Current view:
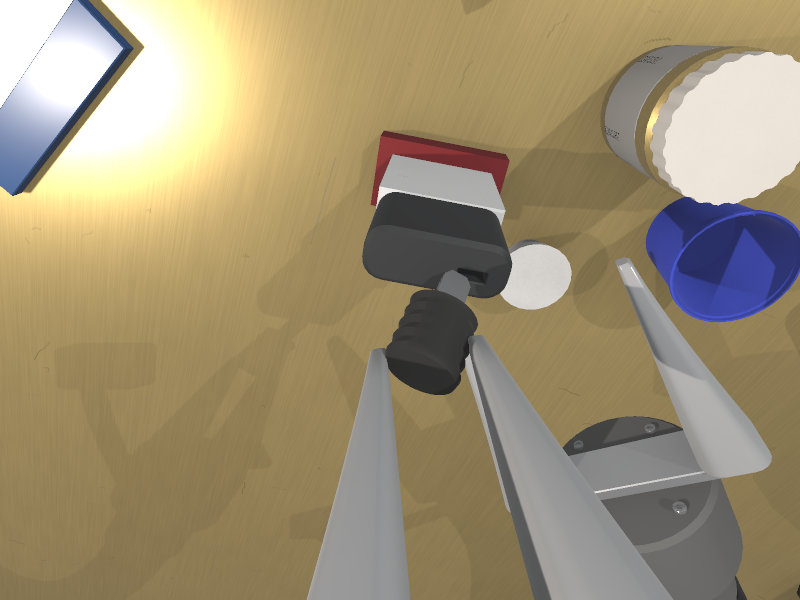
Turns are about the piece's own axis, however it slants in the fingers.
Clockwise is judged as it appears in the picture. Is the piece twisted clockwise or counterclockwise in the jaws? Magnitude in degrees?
28.3 degrees clockwise

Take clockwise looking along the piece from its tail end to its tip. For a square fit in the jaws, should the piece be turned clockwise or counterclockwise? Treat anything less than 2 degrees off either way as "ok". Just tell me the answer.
counterclockwise
